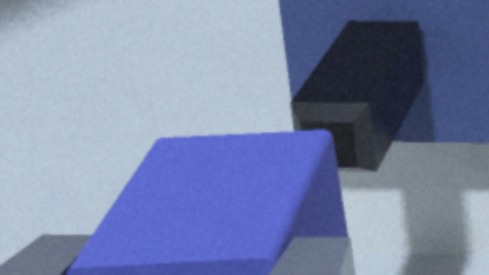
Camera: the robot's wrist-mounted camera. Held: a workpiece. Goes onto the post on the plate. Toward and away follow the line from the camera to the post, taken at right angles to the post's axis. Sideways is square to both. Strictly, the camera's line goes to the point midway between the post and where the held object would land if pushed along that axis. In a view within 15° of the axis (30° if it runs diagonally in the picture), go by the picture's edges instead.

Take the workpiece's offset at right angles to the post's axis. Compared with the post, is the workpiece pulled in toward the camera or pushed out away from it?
Pulled in
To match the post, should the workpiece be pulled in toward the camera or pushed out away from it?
Pushed out
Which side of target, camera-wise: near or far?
Near.
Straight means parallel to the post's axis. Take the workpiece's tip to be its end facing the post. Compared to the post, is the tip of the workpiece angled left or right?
Left.
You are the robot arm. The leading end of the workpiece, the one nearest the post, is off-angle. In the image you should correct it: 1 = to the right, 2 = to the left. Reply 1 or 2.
1
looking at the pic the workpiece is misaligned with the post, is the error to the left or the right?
to the left
